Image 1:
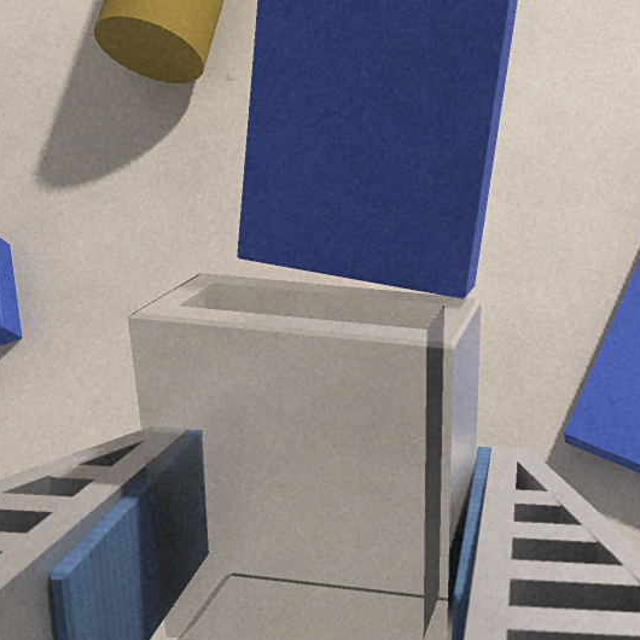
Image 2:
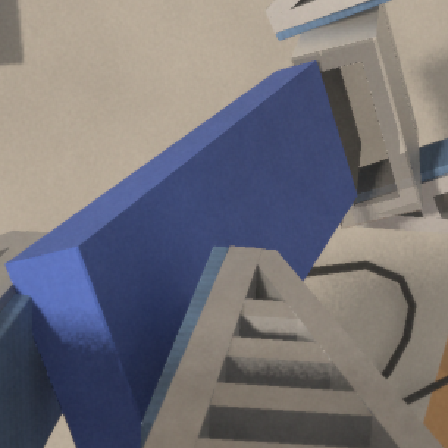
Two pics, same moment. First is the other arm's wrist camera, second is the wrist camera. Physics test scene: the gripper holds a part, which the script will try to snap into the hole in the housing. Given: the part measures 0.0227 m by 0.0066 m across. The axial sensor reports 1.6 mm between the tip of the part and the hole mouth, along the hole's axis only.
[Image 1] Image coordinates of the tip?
(359, 274)

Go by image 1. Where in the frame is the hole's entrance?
(315, 305)

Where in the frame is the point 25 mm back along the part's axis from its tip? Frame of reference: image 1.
(389, 15)

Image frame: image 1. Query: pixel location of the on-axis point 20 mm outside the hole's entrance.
(307, 89)

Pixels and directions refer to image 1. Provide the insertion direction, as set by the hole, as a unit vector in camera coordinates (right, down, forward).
[-0.06, 0.93, 0.37]

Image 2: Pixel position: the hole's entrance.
(358, 136)

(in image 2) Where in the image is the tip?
(317, 133)

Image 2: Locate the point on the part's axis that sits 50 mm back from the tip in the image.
(223, 235)

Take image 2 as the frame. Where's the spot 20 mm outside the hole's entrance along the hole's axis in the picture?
(354, 178)

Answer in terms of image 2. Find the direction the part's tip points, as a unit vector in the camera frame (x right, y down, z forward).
[0.12, -0.27, 0.96]

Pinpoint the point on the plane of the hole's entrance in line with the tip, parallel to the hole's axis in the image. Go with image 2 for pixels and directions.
(318, 130)

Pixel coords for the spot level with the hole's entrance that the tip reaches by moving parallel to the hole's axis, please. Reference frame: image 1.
(359, 289)

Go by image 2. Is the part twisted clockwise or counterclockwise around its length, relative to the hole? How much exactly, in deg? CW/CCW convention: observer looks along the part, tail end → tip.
counterclockwise, 2 degrees

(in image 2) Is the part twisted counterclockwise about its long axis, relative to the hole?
yes

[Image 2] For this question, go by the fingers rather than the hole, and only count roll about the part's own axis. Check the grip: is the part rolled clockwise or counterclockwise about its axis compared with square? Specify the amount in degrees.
counterclockwise, 21 degrees

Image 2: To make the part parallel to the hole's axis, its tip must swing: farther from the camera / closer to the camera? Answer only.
closer

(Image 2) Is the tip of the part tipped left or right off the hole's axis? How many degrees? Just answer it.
right, 9 degrees

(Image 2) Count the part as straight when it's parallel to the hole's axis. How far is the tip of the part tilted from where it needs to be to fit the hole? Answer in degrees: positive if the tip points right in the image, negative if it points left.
+9°
